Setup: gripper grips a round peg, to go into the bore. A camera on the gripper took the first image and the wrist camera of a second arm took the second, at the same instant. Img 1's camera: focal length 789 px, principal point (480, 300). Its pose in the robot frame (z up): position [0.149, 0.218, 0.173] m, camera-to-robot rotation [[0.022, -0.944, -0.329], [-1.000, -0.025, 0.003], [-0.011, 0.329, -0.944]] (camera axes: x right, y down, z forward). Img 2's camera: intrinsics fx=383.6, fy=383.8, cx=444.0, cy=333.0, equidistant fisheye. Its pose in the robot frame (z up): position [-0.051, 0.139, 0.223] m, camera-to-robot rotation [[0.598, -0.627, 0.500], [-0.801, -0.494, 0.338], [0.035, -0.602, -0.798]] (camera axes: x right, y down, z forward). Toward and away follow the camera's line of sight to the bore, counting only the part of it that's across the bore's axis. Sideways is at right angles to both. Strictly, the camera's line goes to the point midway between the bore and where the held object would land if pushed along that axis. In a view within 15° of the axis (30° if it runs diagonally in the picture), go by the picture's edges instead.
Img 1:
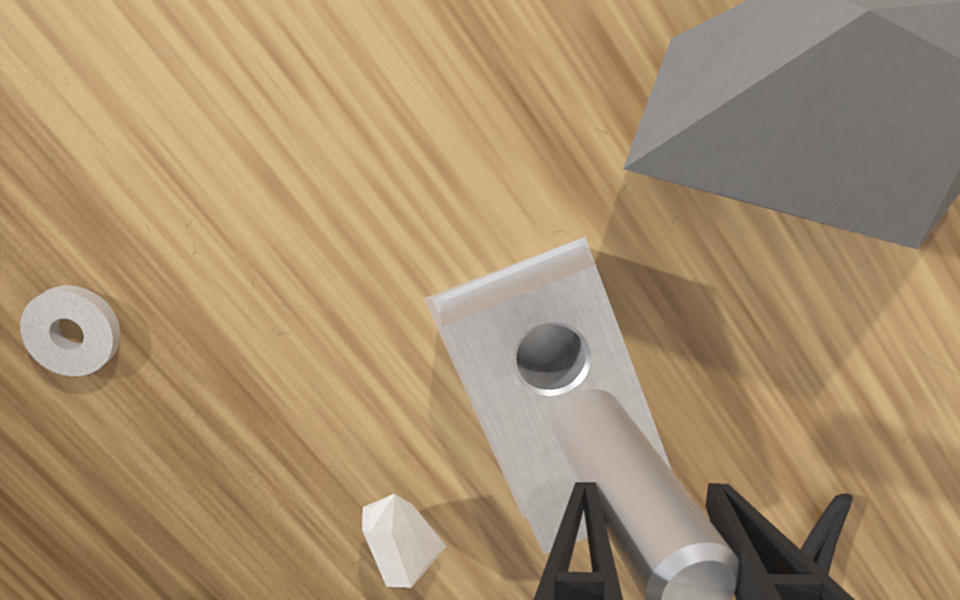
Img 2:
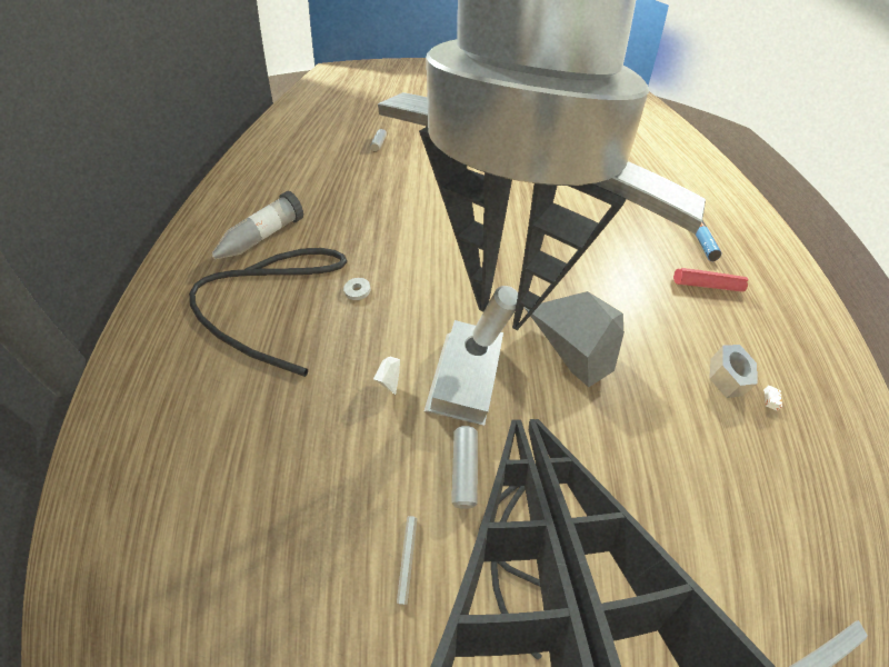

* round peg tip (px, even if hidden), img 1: (584, 417)
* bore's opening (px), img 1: (551, 359)
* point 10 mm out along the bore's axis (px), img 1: (558, 378)
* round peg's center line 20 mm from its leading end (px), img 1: (623, 477)
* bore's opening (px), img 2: (476, 345)
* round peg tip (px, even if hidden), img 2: (483, 336)
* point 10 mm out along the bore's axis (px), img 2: (479, 336)
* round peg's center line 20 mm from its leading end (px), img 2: (492, 321)
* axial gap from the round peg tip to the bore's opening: 19 mm
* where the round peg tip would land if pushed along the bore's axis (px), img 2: (477, 353)
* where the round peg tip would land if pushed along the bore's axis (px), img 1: (568, 379)
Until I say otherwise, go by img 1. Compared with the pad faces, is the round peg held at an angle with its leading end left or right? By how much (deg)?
14 degrees left
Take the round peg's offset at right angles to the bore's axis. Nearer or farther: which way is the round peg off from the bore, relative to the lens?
Farther
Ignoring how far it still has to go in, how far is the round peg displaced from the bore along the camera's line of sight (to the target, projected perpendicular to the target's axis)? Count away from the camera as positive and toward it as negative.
+6 mm
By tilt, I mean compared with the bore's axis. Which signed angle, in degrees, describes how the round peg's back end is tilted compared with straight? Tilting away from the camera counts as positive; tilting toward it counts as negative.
+8°
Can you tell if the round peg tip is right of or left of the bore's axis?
right
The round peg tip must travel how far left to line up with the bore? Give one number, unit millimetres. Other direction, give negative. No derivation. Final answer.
2
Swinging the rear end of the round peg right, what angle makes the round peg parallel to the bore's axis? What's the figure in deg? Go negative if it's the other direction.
-7
